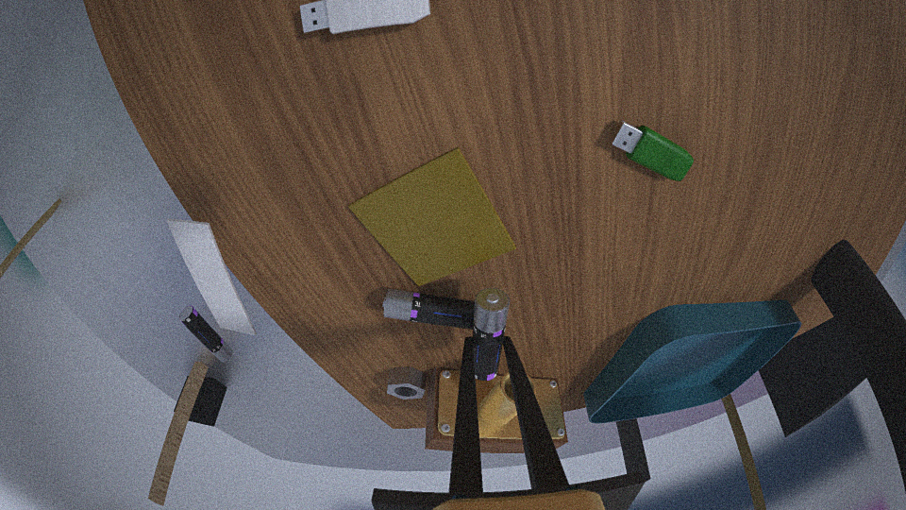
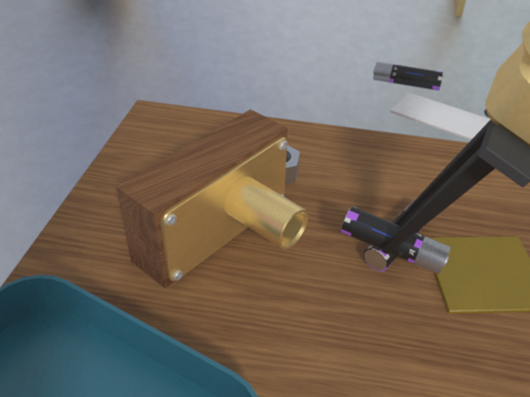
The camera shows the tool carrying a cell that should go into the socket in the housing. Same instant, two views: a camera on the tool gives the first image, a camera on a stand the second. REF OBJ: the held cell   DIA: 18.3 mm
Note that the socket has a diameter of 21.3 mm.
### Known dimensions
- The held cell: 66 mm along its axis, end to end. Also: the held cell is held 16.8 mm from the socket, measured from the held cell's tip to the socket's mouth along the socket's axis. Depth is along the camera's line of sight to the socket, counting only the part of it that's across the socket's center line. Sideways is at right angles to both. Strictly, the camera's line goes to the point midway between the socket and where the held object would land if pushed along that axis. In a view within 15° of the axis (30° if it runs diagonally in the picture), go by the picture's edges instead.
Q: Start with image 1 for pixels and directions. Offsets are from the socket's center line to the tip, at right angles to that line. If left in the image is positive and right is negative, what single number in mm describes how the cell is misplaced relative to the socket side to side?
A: +26 mm
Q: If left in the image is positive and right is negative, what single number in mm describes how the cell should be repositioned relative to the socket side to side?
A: -26 mm
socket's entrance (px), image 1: (518, 387)
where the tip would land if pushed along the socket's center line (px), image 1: (476, 380)
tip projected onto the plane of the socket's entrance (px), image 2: (325, 207)
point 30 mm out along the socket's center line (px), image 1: (537, 367)
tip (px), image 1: (484, 369)
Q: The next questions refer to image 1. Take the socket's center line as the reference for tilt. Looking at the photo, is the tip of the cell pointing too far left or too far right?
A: It's pointing too far right.
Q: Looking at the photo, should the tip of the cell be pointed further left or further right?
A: It should be pointed further left.
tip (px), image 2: (346, 219)
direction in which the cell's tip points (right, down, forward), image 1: [-0.01, 0.82, 0.58]
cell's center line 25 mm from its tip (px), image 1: (486, 346)
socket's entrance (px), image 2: (294, 229)
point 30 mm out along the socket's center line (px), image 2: (333, 253)
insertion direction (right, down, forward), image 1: [-0.26, 0.73, 0.63]
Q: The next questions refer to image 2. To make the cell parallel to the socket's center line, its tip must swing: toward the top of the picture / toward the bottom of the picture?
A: up
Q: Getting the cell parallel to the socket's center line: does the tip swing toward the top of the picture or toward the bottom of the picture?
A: up
